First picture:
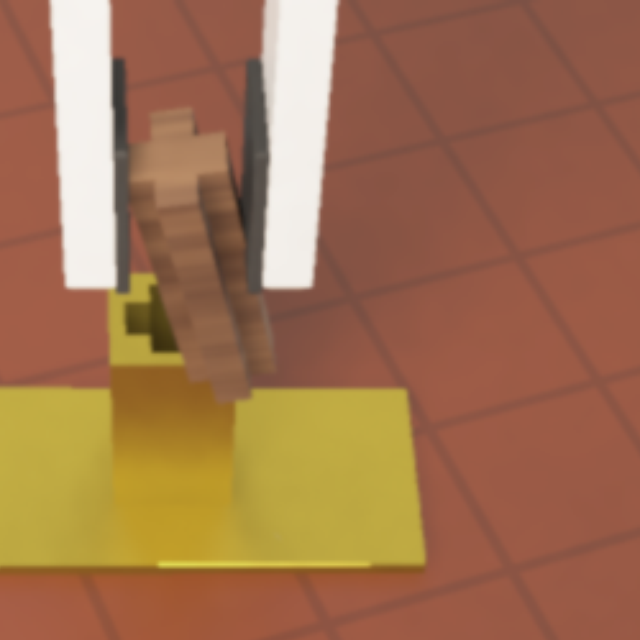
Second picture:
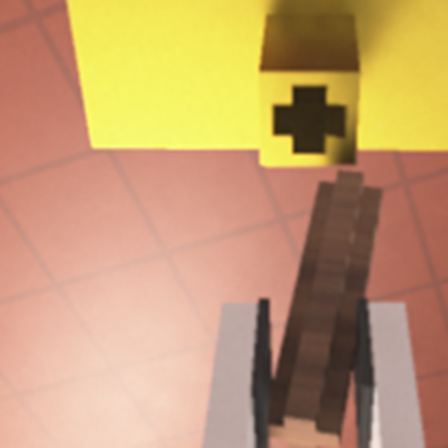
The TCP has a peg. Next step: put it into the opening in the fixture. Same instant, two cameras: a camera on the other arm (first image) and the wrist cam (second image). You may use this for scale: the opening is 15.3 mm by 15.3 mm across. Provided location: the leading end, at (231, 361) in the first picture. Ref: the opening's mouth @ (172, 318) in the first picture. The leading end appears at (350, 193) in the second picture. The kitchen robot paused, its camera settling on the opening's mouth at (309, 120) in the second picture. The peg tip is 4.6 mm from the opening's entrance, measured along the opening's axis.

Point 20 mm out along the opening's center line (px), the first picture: (173, 218)
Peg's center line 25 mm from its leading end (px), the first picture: (209, 280)
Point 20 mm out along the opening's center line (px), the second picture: (308, 169)
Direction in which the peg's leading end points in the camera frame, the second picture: [0.18, -0.84, 0.52]
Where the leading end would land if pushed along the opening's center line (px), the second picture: (349, 182)
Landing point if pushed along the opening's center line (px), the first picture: (231, 382)
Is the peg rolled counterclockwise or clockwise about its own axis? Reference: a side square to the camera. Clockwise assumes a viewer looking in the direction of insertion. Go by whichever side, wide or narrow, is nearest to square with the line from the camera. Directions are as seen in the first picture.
Clockwise
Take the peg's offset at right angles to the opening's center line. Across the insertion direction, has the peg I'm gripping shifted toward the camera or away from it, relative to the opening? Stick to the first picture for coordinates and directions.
It has shifted toward the camera.
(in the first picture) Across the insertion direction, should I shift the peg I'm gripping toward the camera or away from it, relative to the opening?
I should shift it away from the camera.
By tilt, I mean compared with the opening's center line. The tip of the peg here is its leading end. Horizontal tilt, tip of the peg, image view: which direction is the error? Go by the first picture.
Right
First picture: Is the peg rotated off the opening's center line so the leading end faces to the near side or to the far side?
Far side
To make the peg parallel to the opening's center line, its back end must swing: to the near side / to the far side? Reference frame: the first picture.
Far side
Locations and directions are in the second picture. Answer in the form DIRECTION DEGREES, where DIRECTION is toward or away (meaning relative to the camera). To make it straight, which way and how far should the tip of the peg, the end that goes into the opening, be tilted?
away 18
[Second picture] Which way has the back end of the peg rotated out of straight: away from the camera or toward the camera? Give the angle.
Away from the camera, 18°
